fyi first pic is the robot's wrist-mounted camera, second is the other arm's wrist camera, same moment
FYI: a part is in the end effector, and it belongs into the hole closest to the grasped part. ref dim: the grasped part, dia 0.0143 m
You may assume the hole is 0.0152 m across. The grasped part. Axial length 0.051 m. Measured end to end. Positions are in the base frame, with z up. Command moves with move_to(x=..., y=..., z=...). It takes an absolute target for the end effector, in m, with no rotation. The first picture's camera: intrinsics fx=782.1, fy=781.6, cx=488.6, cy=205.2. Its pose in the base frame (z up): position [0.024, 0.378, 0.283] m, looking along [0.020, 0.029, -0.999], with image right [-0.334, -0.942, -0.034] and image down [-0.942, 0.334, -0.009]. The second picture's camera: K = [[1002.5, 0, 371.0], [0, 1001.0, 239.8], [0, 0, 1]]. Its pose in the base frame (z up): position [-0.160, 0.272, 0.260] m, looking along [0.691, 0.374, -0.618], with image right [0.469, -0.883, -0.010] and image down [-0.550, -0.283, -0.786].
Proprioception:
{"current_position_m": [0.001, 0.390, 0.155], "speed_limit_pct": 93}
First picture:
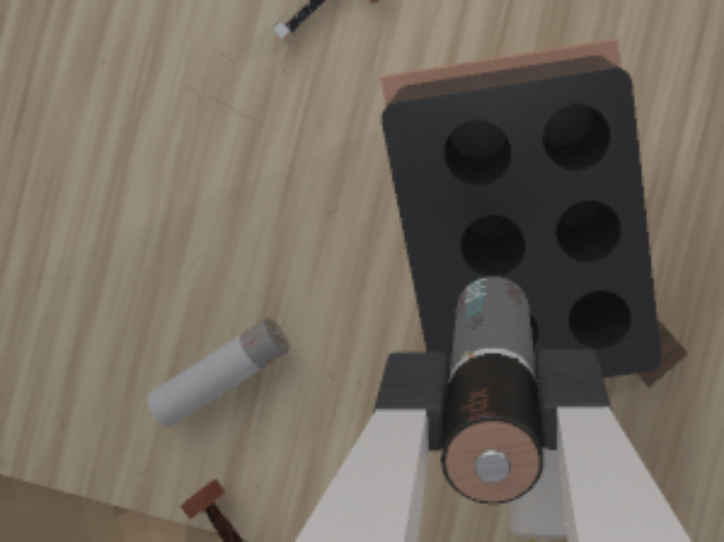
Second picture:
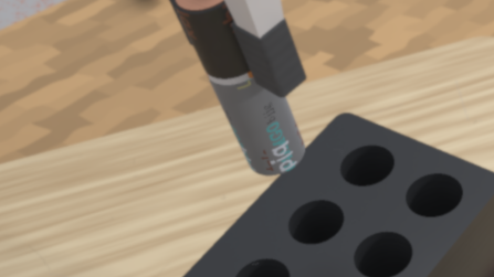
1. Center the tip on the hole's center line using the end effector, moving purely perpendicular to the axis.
move_to(x=0.004, y=0.388, z=0.156)
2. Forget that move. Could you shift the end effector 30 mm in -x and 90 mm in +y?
move_to(x=-0.029, y=0.480, z=0.155)
